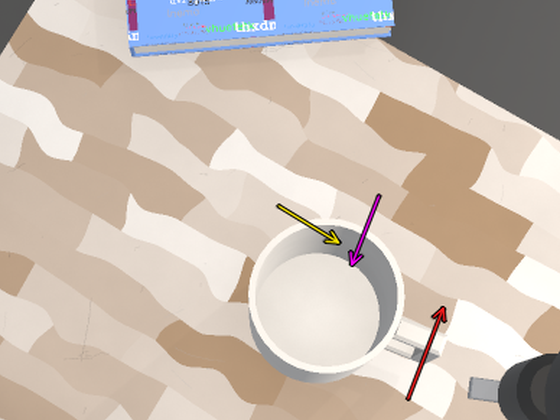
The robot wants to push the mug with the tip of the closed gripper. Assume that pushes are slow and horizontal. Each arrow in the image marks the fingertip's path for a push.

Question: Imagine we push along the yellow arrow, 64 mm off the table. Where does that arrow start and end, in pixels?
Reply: From (278, 206) to (338, 242)

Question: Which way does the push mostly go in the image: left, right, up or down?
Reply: right

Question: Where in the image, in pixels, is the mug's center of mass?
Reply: (330, 311)

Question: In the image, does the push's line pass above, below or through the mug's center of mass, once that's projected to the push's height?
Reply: Above it

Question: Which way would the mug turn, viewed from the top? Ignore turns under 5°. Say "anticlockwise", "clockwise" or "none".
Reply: clockwise
